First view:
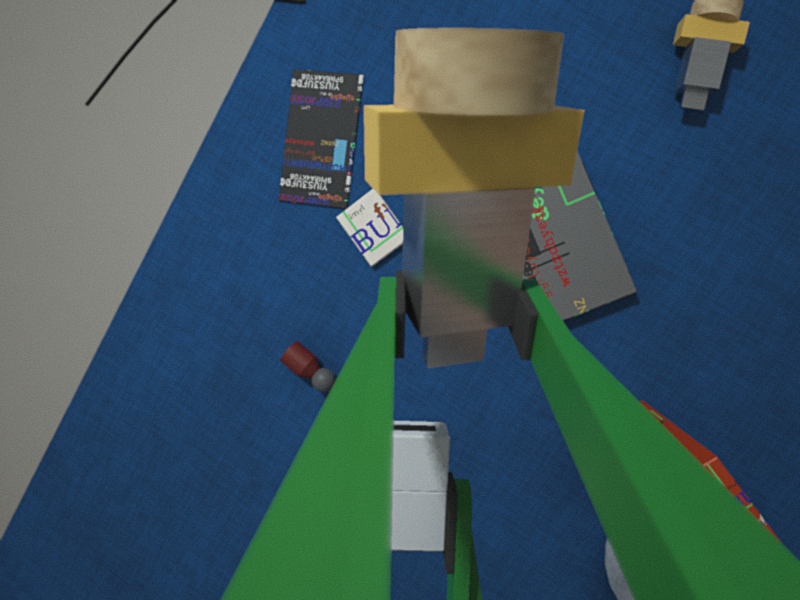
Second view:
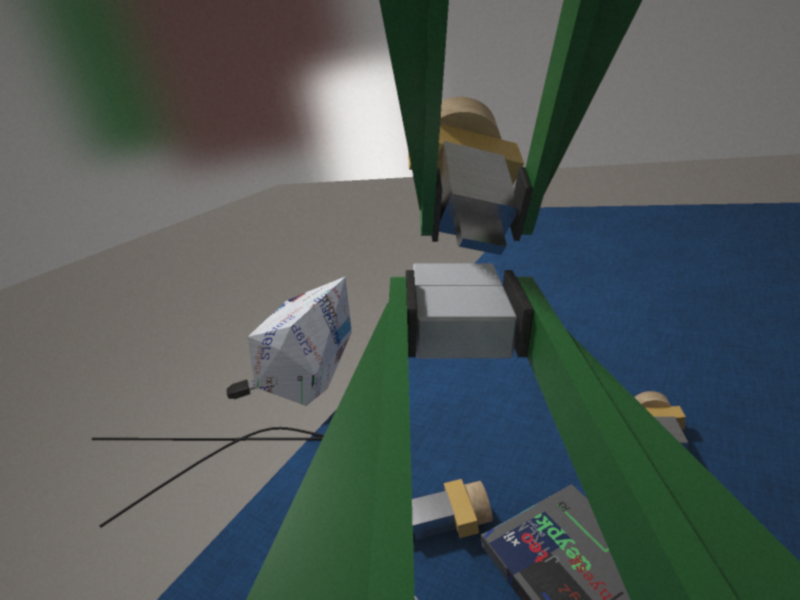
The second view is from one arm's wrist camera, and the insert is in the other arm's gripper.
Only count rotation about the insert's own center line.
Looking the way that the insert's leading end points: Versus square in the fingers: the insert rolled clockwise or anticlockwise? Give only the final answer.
anticlockwise
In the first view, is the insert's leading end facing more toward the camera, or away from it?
away
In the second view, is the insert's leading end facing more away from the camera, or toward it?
toward
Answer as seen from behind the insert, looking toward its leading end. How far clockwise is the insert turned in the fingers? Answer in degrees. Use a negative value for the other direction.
-15
